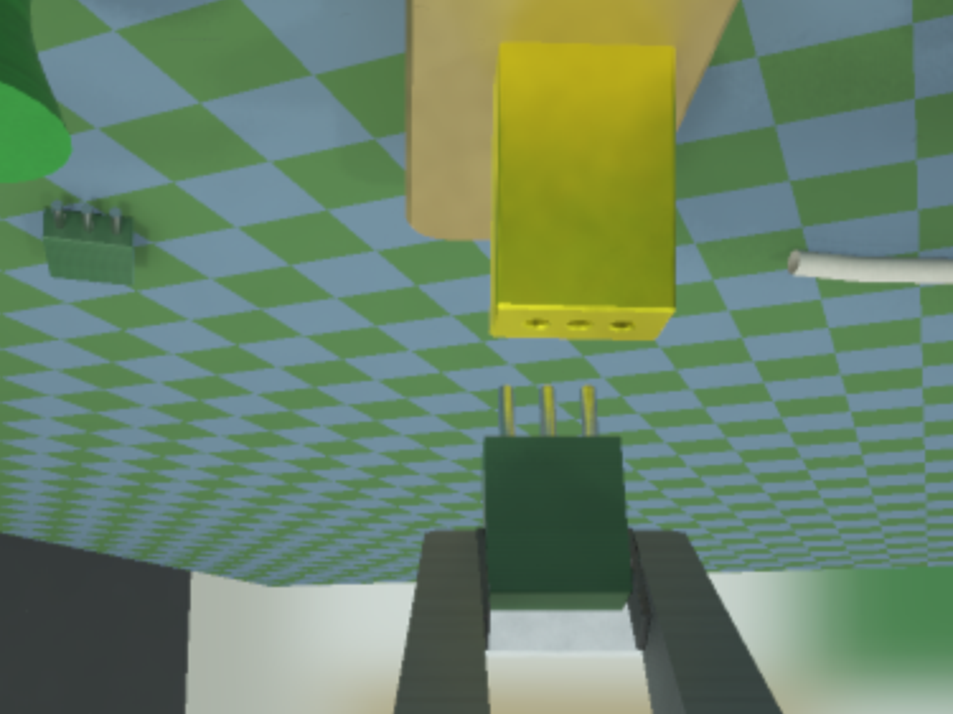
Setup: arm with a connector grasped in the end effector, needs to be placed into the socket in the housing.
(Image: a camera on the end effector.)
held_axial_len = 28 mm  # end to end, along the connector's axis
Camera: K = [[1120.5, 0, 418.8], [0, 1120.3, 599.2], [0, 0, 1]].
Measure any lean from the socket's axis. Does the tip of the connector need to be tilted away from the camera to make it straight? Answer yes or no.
no
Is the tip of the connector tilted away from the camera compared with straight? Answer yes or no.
yes
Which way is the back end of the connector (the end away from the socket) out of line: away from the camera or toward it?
Toward it
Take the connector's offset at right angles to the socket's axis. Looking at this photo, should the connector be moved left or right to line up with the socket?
It should be moved right.
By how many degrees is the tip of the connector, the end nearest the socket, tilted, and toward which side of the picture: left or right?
3.1° to the left
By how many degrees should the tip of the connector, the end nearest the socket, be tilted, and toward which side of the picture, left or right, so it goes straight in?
3.1° to the right
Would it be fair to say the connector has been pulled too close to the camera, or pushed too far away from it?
pushed
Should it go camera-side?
Yes.
